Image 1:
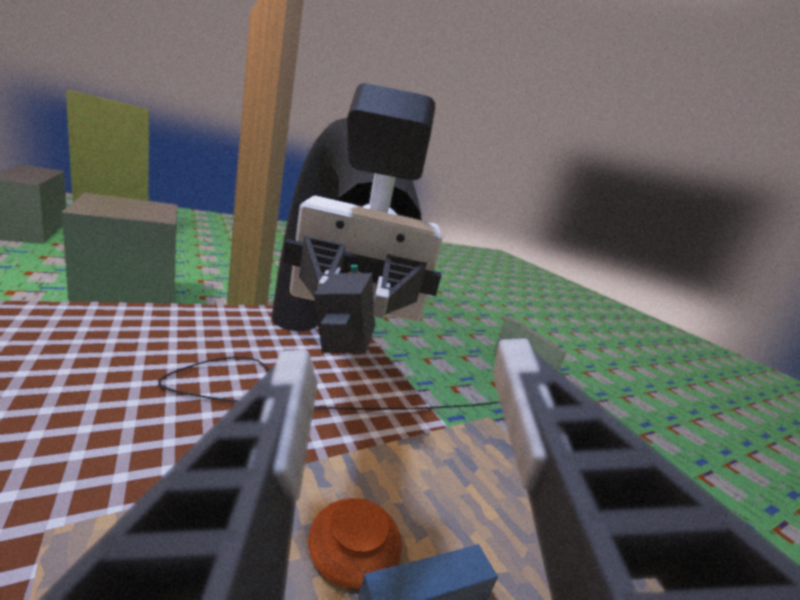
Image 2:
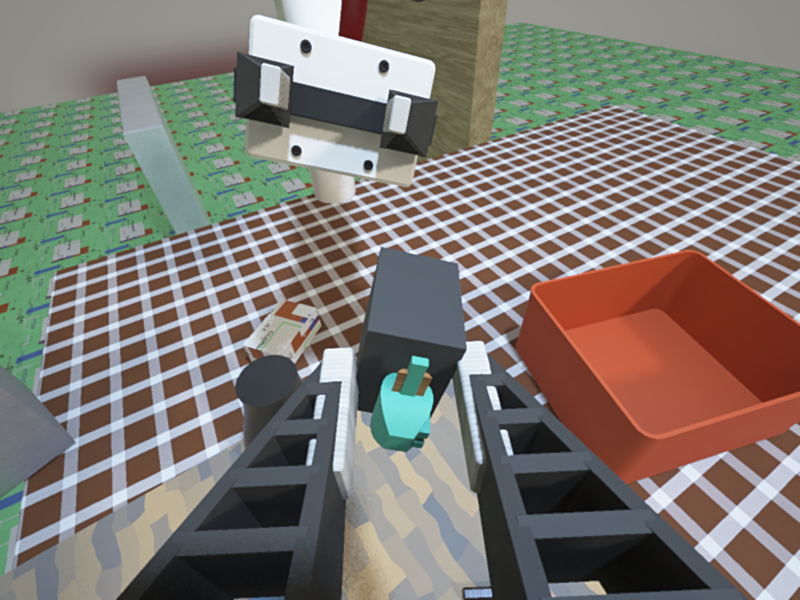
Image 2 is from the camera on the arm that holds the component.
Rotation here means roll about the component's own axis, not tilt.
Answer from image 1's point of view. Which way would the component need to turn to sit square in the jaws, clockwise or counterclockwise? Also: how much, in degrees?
clockwise, 15°
